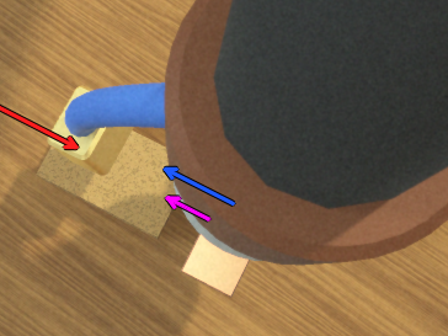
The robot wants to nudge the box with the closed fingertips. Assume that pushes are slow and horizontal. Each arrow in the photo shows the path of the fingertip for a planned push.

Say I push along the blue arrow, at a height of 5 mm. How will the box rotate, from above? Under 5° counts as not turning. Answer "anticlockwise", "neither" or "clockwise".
anticlockwise
